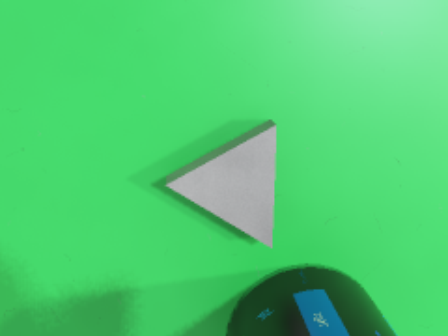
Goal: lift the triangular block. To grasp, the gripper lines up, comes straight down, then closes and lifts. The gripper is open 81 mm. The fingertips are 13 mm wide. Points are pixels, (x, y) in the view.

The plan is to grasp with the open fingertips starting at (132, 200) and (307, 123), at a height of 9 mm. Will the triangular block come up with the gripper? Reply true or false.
true
